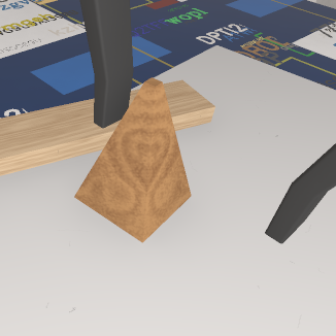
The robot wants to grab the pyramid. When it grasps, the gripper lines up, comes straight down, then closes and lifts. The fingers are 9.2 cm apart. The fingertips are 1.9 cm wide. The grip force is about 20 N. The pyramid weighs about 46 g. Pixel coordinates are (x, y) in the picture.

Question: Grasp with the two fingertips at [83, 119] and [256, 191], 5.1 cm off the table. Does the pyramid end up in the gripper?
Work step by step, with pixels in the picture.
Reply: Way in: clear.
The fingers overlap it by 2.2 cm from their tips.
Width at the pads: 2.1 cm
Once gripped, the pads press on it about 15° from head-on.
Weight: about 46 g
Center of mass: [137, 169], 0.8 cm horizontally from the middle of where it's gripped
The pads can hold that.
Answer: Yes.
